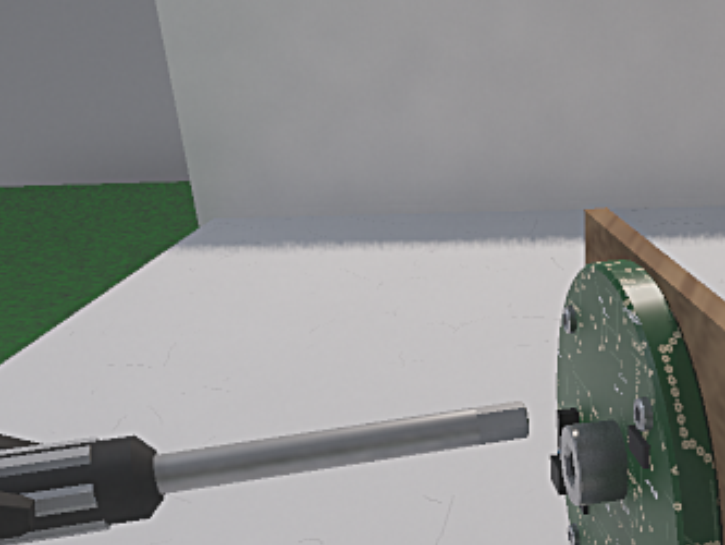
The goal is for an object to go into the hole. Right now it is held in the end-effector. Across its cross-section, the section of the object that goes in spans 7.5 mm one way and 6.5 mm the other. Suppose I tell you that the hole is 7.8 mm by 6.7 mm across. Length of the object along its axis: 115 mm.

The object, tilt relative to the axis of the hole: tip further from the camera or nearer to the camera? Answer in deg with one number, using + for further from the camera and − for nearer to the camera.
+0.4
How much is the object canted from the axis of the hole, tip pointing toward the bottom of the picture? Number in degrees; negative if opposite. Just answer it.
-1.5
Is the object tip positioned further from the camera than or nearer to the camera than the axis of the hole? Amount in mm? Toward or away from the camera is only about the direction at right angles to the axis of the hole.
nearer, 5.3 mm
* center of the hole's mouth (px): (569, 466)
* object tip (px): (525, 418)
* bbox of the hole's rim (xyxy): [565, 448, 574, 483]
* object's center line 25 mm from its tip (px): (400, 437)
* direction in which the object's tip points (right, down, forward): [0.97, -0.16, 0.16]
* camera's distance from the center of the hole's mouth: 20.7 cm
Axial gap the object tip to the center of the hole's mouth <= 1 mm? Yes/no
no
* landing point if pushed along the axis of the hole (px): (568, 413)
